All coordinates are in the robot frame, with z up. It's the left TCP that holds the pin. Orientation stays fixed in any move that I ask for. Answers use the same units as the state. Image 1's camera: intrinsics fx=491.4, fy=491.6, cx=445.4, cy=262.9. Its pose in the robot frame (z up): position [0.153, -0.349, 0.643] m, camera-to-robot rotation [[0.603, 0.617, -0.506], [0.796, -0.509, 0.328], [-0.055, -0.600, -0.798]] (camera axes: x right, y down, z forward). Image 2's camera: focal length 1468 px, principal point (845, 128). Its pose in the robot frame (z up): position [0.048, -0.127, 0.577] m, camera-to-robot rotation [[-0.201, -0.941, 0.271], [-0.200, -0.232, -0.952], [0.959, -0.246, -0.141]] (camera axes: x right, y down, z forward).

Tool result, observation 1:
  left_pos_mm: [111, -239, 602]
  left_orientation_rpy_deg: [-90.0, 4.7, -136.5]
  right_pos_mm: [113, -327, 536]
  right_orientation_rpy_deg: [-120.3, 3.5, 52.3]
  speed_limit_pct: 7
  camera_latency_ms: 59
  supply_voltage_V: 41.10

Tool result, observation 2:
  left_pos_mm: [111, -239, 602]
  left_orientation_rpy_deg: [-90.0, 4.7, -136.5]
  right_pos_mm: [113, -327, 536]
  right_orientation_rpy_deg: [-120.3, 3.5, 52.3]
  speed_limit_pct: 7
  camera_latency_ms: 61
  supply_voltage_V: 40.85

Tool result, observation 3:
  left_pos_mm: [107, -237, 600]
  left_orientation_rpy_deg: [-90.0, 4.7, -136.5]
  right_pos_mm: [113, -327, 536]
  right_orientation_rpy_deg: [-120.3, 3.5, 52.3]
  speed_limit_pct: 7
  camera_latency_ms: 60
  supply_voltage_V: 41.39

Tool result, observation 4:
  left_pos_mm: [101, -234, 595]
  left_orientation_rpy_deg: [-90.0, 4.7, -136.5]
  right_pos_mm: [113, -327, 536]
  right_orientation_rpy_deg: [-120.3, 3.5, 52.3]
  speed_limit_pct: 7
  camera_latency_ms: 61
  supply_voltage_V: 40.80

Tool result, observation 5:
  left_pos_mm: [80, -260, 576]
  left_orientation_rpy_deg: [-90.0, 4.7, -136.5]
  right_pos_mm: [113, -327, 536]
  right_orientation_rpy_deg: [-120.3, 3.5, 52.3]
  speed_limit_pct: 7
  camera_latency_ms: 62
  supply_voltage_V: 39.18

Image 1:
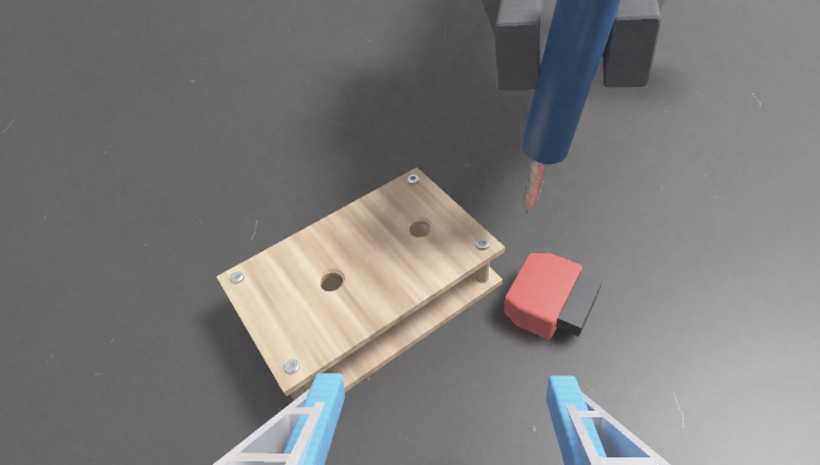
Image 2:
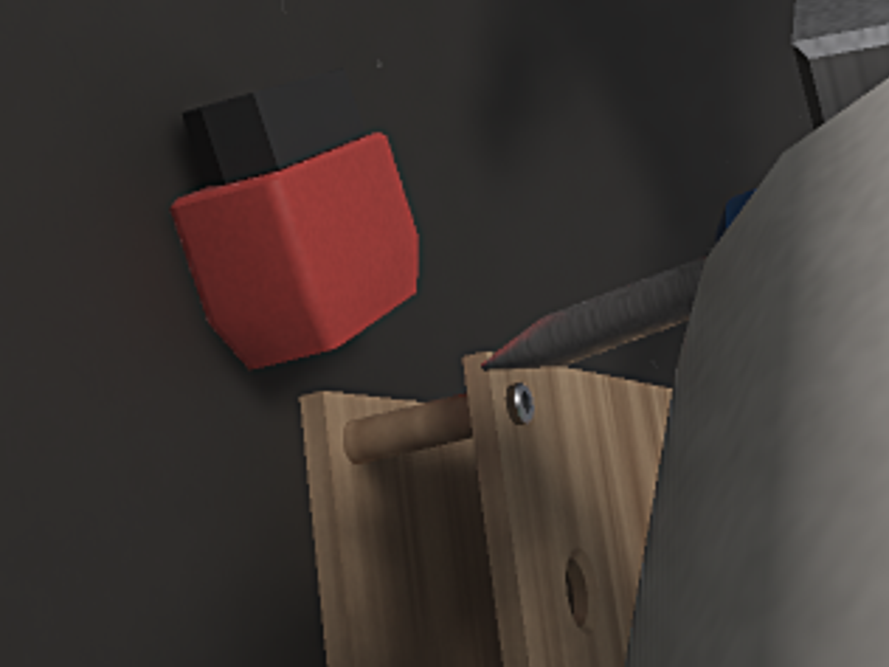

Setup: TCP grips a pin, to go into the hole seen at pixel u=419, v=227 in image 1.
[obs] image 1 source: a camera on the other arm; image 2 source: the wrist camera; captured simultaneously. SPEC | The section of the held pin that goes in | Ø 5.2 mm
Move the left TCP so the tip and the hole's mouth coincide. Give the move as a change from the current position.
[-22, -30, -5]
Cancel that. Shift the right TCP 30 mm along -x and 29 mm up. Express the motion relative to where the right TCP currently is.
[-30, 0, 29]
